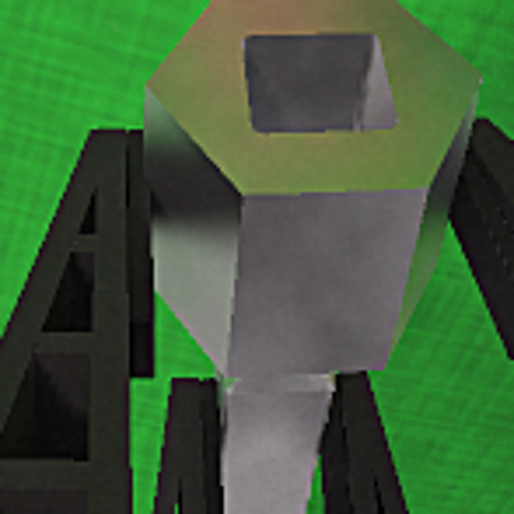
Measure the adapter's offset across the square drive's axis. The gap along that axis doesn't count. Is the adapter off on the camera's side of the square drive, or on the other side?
the camera's side
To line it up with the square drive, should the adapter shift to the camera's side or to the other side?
the other side
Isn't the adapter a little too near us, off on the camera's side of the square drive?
Yes
